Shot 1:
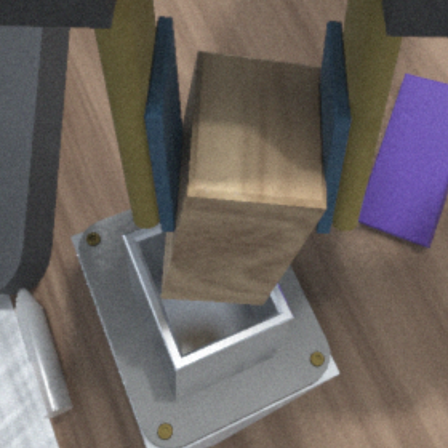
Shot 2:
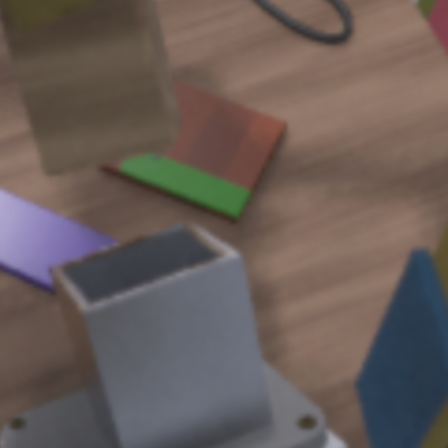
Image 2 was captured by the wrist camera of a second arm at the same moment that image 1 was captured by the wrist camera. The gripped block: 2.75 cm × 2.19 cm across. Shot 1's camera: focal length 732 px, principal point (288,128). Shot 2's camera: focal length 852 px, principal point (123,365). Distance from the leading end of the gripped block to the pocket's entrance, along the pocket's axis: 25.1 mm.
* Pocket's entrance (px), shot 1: (207,275)
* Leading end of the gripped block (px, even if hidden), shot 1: (214,242)
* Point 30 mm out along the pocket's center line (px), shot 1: (213,231)
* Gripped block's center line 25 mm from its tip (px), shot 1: (233,195)
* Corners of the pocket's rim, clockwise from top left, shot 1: (137,240), (229,205), (279,311), (183,353)
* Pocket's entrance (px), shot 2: (139,261)
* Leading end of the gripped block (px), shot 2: (116,153)
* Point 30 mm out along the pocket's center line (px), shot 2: (107,132)
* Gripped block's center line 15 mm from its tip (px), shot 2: (99,82)
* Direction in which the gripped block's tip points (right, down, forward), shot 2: [0.24, 0.89, 0.39]
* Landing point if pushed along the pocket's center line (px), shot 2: (143,259)
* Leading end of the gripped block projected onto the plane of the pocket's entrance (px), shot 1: (210,278)
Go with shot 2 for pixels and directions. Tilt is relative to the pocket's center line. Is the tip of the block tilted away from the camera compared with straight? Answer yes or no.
no
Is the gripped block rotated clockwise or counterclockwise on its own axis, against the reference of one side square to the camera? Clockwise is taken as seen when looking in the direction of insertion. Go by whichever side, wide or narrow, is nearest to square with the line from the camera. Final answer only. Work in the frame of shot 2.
Clockwise
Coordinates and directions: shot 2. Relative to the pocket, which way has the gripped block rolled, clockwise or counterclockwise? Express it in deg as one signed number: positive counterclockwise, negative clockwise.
-26
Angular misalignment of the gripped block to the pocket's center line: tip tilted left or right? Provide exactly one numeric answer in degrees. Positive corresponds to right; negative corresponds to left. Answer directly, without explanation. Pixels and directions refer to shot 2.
0
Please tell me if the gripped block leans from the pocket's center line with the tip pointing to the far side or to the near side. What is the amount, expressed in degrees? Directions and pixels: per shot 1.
Near side, 1°
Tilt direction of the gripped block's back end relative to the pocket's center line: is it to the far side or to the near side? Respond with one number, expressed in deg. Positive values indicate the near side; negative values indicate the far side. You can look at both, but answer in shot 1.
-1
